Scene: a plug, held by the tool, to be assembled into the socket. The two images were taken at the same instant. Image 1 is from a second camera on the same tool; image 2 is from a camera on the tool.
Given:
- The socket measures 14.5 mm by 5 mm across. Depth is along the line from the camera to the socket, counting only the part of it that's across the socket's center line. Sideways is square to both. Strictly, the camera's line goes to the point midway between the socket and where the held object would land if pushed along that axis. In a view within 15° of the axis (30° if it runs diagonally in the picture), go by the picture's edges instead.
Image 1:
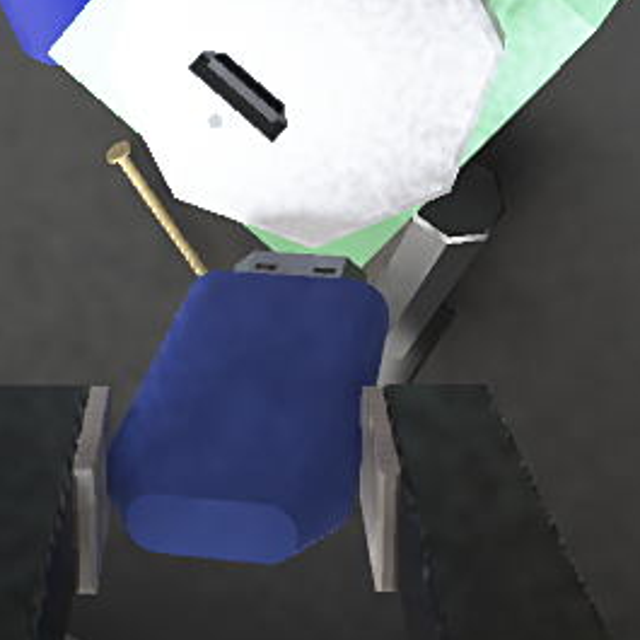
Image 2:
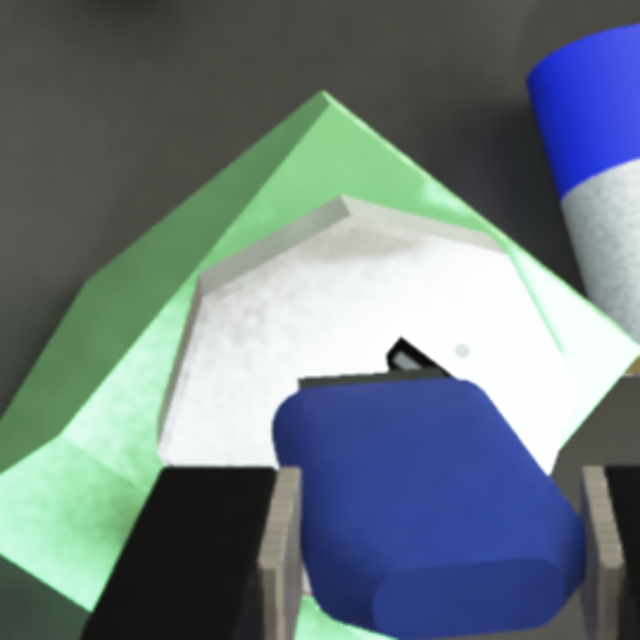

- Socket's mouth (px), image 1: (242, 91)
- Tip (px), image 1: (301, 271)
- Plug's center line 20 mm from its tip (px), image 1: (270, 359)
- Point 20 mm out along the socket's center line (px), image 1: (210, 135)
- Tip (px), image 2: (368, 393)
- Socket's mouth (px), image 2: (433, 385)
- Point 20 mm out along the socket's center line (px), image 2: (468, 449)
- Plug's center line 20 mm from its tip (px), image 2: (402, 463)
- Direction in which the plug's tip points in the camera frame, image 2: [-0.19, -0.16, 0.97]
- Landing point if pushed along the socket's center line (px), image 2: (329, 300)
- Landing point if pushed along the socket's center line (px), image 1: (336, 181)
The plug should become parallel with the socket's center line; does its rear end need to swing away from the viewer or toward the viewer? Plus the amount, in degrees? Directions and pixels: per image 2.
3° away
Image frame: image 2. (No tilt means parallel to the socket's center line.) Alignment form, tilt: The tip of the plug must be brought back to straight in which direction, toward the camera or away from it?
The tip must be brought back 3° toward the camera.
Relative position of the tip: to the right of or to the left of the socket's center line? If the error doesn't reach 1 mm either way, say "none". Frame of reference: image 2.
Left
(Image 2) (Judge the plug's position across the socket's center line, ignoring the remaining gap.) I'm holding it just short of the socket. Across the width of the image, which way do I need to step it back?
To the right.
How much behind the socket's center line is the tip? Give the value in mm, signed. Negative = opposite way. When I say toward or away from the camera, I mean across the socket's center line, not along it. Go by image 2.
-15
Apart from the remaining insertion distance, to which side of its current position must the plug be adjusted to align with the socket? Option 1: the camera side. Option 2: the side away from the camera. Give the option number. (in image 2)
2
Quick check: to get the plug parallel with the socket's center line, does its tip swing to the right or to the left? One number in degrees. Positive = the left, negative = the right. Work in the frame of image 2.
-1
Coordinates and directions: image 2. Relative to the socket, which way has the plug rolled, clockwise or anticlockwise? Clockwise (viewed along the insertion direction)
Anticlockwise
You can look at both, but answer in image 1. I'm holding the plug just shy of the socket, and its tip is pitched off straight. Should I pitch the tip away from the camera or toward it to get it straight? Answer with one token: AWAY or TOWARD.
AWAY
